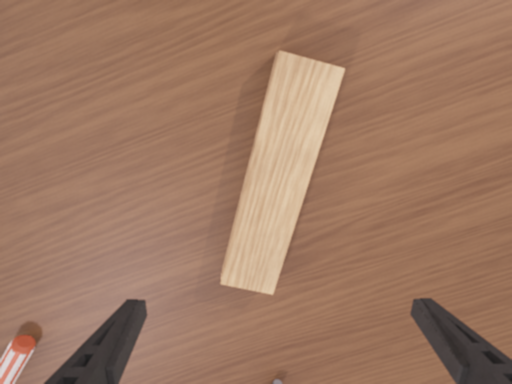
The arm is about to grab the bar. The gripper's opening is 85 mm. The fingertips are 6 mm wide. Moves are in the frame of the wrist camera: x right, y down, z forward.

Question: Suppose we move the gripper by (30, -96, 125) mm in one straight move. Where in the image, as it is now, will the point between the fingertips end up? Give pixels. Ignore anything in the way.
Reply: (310, 107)

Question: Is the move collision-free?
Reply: Yes.
